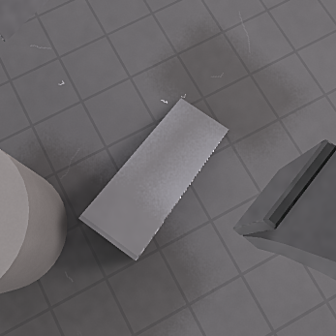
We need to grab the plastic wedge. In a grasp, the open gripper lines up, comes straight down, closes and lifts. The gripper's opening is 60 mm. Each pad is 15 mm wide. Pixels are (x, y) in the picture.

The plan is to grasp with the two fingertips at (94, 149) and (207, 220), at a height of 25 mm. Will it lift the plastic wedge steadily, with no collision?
No
